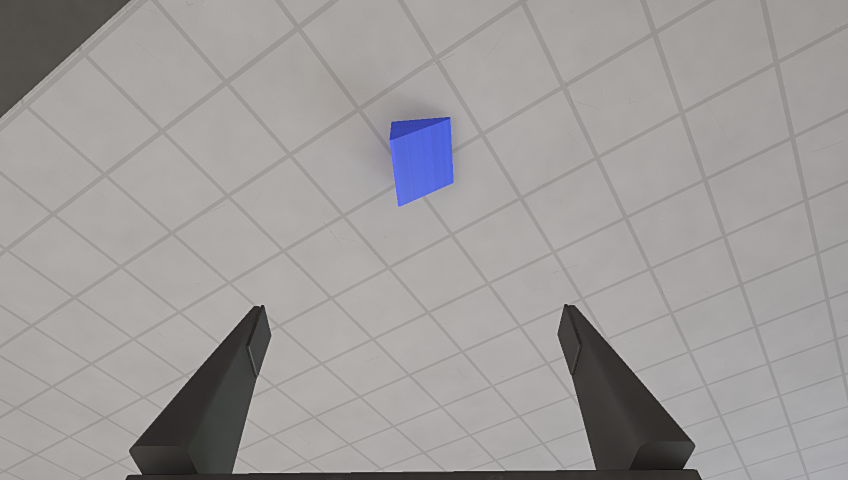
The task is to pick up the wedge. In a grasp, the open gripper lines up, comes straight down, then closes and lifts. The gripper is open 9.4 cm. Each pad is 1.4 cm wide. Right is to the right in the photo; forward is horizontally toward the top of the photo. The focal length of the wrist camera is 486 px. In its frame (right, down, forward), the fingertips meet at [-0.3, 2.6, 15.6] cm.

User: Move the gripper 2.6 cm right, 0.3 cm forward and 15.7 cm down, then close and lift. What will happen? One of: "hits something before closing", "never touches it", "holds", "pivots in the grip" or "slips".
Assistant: slips

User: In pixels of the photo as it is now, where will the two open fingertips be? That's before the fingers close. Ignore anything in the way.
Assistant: [378, 124] and [538, 125]

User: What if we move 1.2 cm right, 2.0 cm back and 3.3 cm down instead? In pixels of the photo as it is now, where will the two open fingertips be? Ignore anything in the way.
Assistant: [327, 297] and [561, 297]

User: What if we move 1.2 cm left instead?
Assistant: [231, 320] and [524, 319]

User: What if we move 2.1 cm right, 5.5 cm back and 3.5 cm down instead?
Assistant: [357, 353] and [567, 352]

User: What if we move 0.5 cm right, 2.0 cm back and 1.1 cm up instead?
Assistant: [286, 387] and [573, 385]

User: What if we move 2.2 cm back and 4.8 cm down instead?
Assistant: [305, 278] and [524, 277]

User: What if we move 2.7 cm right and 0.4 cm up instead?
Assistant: [351, 328] and [647, 327]

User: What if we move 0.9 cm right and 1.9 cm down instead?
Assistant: [306, 281] and [571, 280]

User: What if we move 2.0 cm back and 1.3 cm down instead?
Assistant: [287, 334] and [542, 333]
